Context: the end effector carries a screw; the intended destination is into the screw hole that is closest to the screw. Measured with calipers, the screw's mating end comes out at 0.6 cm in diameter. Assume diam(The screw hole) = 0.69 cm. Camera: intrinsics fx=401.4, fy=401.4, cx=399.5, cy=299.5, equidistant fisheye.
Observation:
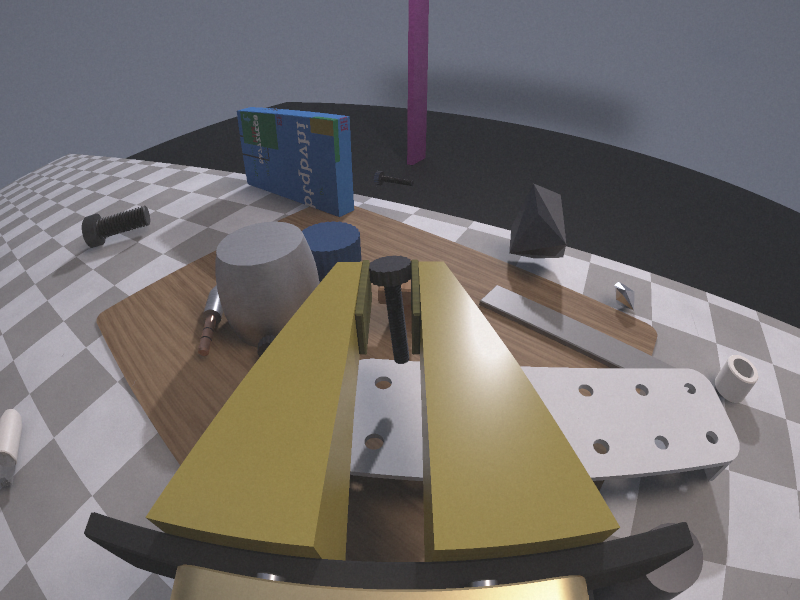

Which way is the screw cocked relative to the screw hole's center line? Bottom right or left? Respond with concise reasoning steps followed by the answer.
Bottom at (401, 359)
30 mm back along its center line: (392, 288)
If it were straight, that would be at (402, 295)
The difference has a component of 9.4 px left
At about 3.0 px/mm, that's 9.4 / 3.0 = 3.1 mm
Its top leans asin(3.1 / 30) = 6° that way, so its bottom points right
Answer: right
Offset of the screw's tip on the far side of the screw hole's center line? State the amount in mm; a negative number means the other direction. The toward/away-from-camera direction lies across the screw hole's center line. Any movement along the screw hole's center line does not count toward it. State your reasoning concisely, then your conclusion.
Bottom at (401, 359), screw hole at (383, 382)
Gap along the axis ≈ 13.2 mm
Pushed straight in, it lands at (401, 382)
Its miss has a component of 0.4 px to the near side
Scale that way ≈ 1.88 px/mm
Offset = 0.4 / 1.88 = 0.2 mm
Answer: -0.2
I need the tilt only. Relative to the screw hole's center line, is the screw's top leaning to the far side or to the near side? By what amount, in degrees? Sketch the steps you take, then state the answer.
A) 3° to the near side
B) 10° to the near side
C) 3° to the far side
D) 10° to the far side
If it were straight, the screw would be seen about 44° from end-on
It's seen about 54° from end-on
Its top leans 54 - 44 = 10° to the far side, so its bottom points to the near side
Answer: D
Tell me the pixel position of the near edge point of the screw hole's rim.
(383, 389)
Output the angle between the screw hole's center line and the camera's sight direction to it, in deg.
41
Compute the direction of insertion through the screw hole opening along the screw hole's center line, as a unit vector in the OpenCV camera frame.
[0.00, 0.80, 0.61]
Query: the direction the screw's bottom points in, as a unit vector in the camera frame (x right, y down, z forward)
[0.11, 0.88, 0.46]
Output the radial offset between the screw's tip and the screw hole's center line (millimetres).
7.4
